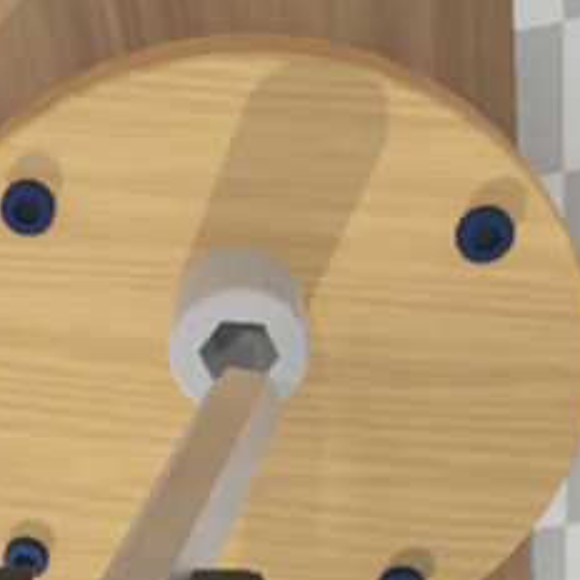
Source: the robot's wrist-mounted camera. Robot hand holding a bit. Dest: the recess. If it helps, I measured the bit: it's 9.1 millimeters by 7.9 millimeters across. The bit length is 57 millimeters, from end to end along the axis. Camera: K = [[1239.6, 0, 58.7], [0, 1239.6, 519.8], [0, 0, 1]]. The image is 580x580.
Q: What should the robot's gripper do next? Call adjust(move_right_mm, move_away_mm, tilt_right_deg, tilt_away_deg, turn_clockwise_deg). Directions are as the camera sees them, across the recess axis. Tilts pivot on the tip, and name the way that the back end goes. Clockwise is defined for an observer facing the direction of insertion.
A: adjust(-0.6, -0.4, 15, 2, 0)
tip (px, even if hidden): (246, 399)
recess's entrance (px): (238, 354)
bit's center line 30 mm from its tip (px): (167, 554)
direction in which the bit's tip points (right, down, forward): [0.35, -0.55, 0.76]
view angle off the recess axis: 28°
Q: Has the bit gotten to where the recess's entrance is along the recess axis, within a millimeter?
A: no
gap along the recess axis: 0.010 m
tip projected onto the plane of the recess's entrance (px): (244, 357)
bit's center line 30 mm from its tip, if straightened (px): (252, 567)
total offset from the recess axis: 0.001 m
